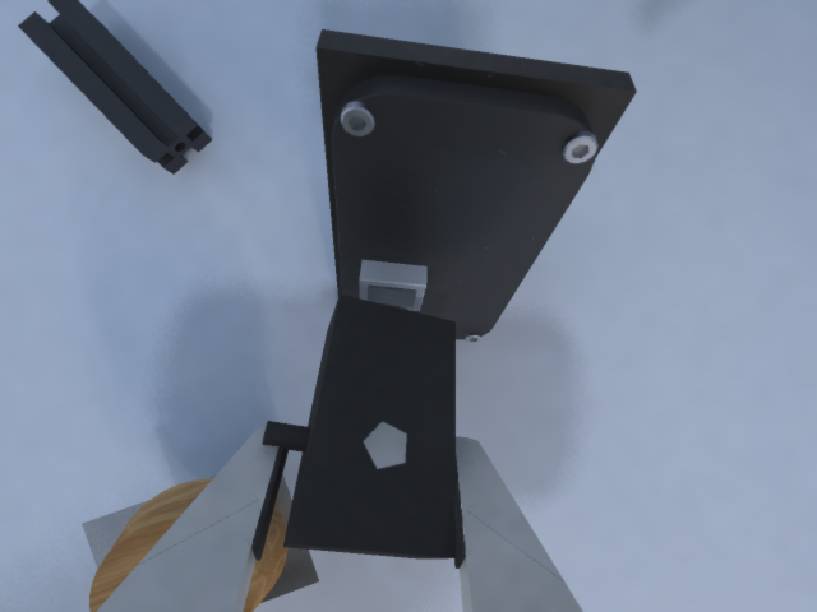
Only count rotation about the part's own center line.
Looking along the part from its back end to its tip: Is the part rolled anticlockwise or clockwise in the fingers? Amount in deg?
Clockwise, 13°

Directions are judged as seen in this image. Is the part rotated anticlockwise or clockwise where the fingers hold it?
Clockwise

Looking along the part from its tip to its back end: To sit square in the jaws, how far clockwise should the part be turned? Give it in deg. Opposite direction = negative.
13

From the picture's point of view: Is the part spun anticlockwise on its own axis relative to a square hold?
No
